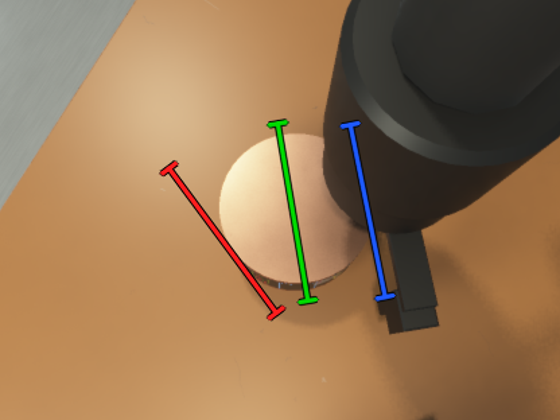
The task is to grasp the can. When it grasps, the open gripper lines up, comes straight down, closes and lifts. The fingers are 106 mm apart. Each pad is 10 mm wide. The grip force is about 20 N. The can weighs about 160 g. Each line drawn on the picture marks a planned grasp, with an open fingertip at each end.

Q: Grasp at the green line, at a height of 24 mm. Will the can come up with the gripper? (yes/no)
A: yes
